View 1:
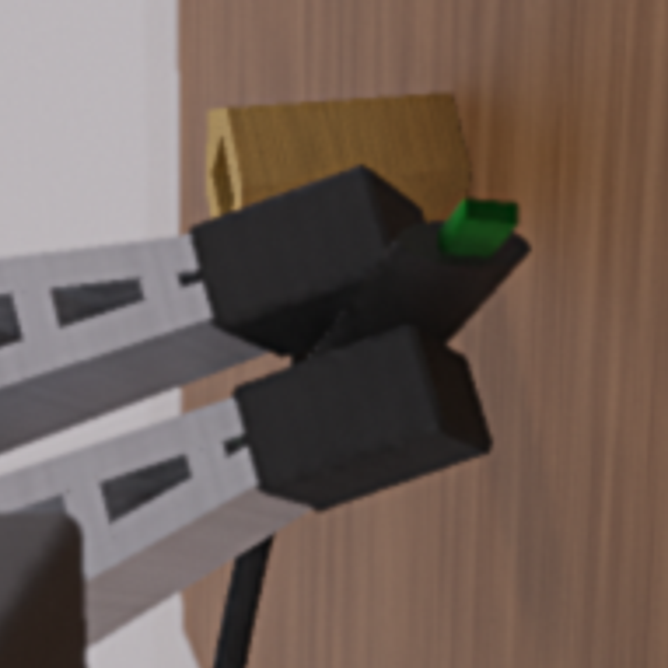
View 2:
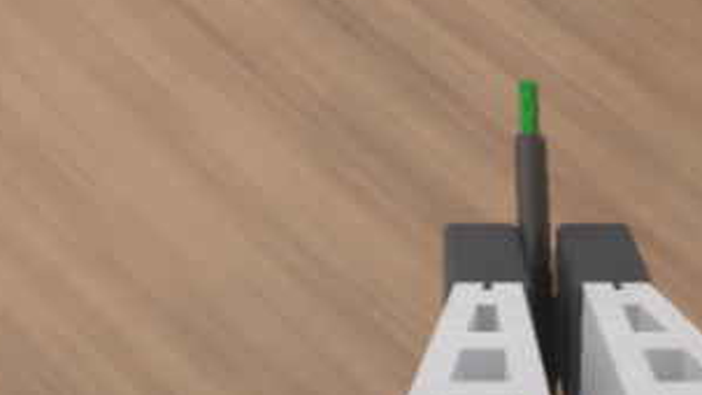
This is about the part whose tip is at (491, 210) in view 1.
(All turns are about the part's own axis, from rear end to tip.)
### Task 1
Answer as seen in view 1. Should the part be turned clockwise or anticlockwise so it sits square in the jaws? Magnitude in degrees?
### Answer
16° anticlockwise
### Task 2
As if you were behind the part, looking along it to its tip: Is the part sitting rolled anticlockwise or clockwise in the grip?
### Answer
anticlockwise
